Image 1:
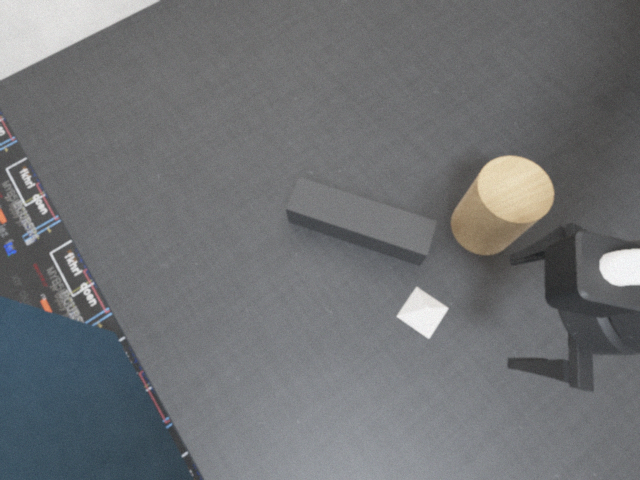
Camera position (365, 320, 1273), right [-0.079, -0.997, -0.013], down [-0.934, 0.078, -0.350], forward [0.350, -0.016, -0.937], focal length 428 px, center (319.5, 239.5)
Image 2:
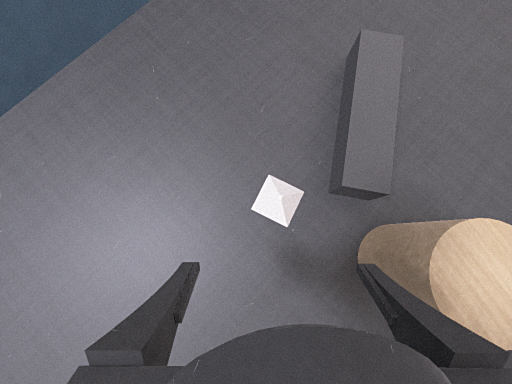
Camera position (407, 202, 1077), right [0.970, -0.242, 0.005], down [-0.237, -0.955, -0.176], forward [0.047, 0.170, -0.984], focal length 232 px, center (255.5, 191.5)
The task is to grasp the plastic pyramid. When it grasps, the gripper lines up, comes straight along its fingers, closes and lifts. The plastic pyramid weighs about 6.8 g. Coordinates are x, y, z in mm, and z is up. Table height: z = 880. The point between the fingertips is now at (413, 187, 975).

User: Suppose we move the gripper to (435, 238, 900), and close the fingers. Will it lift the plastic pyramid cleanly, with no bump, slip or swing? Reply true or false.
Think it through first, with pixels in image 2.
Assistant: Open fingertips: (236, 180) and (320, 180)
Their height above the table: 20 mm
Way in: clear.
Between the pads: nothing. They close 7 mm to the side of it.
Answer: false

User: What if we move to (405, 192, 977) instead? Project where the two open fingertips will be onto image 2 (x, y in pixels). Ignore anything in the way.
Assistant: (175, 258) and (333, 259)

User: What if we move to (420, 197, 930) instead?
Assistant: (224, 237) and (330, 238)
